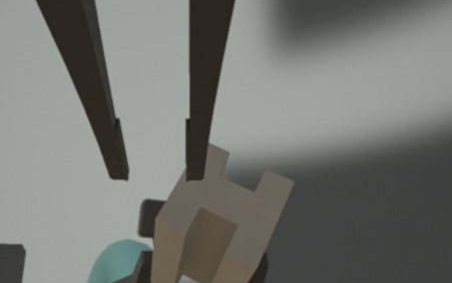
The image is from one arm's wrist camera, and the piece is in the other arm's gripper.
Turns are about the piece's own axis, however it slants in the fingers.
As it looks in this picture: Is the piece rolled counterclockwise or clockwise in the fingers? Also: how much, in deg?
27° clockwise

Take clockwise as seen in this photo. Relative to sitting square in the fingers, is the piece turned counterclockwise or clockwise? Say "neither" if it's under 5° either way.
clockwise
